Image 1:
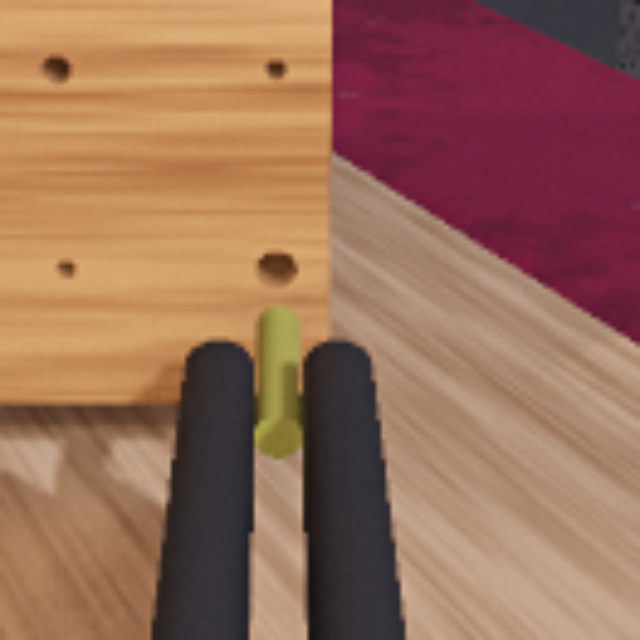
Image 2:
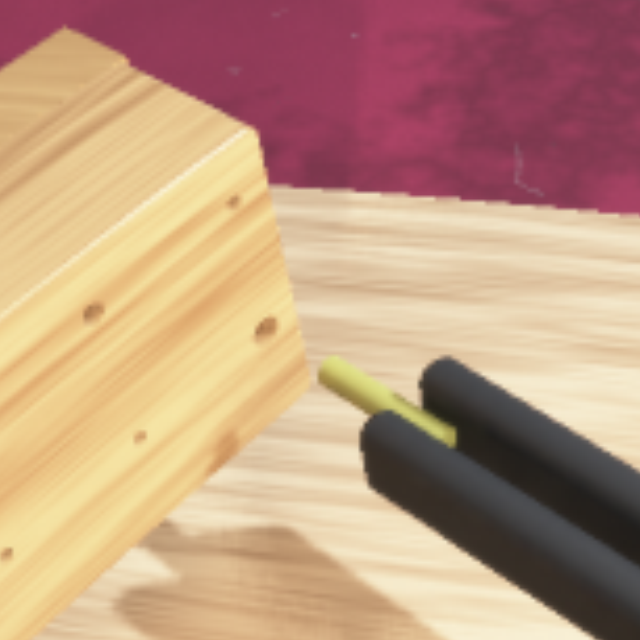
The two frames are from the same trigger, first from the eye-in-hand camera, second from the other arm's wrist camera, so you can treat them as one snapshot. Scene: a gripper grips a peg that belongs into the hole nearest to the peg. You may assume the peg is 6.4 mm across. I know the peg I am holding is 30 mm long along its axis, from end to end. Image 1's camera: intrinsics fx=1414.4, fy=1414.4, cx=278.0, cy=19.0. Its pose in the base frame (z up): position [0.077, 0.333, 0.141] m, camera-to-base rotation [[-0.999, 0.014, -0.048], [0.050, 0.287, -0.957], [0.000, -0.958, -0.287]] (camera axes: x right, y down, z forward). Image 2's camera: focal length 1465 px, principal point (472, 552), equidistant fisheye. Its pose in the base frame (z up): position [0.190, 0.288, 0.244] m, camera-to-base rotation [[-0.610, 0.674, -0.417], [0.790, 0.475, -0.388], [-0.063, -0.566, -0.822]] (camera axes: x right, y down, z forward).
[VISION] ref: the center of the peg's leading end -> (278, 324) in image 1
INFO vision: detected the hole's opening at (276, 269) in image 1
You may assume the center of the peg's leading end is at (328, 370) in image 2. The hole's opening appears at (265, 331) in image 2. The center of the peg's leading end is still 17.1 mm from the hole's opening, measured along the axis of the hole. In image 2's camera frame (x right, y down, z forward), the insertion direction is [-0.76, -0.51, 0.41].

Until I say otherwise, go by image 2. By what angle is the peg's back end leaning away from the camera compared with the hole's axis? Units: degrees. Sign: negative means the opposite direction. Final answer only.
0
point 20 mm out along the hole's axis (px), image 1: (276, 331)
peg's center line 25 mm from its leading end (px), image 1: (278, 416)
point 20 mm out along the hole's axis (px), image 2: (338, 376)
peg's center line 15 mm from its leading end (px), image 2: (385, 406)
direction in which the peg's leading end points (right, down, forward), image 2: [-0.76, -0.51, 0.41]
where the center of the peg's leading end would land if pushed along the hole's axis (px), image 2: (267, 331)
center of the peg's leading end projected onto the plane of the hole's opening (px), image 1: (278, 272)
